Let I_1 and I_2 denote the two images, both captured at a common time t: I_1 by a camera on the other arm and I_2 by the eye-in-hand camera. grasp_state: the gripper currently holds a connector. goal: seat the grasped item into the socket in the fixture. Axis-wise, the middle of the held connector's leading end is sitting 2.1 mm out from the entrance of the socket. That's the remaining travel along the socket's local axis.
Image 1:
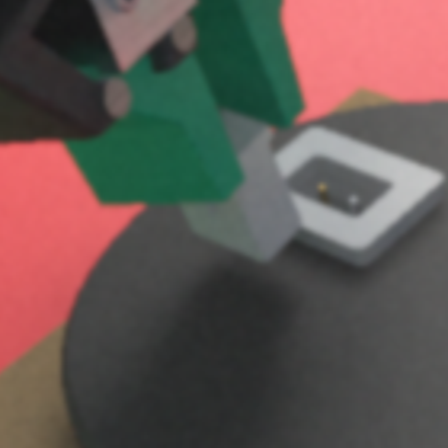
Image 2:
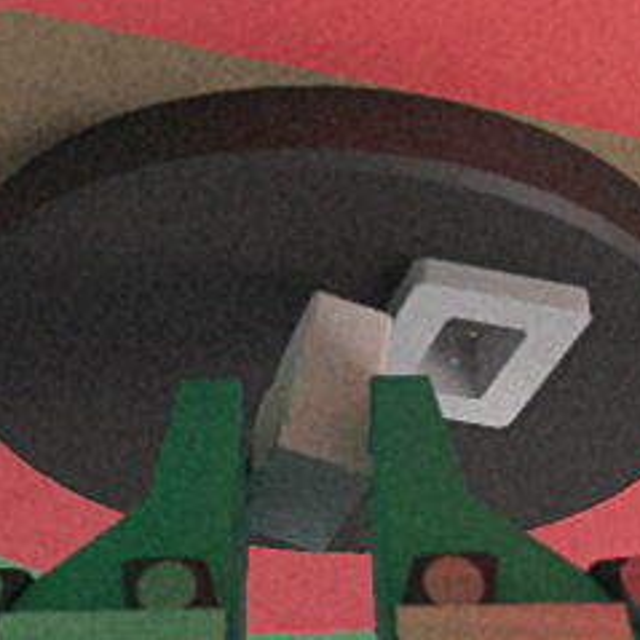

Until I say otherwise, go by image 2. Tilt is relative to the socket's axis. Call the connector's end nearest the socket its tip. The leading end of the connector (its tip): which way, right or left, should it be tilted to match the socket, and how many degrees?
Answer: Left, 8°
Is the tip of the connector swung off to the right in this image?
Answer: Yes.
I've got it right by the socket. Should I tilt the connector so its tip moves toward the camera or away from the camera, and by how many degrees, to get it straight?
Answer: Tip toward the camera, 5°
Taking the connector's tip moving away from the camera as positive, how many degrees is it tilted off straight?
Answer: 5°
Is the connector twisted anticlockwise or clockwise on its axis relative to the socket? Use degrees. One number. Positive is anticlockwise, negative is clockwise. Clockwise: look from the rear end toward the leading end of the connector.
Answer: -1
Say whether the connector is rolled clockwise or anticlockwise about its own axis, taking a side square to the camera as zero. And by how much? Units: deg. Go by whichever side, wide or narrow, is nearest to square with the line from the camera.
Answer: Clockwise, 10°
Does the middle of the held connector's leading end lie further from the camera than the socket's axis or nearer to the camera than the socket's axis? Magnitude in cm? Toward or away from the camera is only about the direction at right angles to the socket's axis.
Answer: Nearer, 0.7 cm
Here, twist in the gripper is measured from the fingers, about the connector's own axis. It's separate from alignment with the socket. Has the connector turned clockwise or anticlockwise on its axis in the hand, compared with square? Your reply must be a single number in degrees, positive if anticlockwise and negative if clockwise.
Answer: -17
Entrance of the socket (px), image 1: (335, 185)
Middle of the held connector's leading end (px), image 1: (248, 227)
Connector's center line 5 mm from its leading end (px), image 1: (236, 202)
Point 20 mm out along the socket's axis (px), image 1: (312, 70)
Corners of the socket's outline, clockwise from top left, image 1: (275, 185), (316, 152), (397, 184), (356, 219)
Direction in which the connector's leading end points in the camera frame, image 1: [0.28, 0.72, 0.63]
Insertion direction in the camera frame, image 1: [0.15, 0.81, 0.57]
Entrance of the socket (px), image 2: (464, 360)
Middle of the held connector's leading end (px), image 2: (334, 340)
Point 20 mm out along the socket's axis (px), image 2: (474, 541)
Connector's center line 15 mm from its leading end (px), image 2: (308, 467)
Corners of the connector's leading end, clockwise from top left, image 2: (315, 287), (394, 314), (351, 389), (278, 364)
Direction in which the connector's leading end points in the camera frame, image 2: [0.20, -0.63, 0.75]
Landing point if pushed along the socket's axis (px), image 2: (334, 323)
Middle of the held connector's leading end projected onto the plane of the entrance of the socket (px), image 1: (250, 239)
